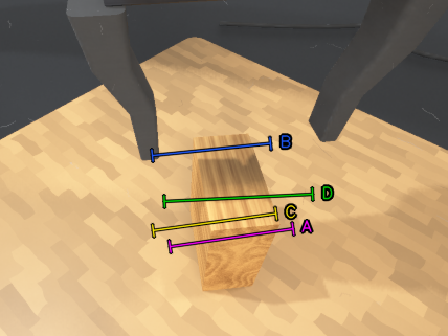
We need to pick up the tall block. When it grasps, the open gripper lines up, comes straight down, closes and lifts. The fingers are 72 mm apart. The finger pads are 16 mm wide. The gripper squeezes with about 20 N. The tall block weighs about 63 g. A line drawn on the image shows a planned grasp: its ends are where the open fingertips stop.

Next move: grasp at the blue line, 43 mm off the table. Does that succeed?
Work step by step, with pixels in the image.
Open fingertips: (152, 155) and (270, 143)
Way in: clear.
Between the pads: nothing. They close 5 mm to the side of it.
Answer: No.
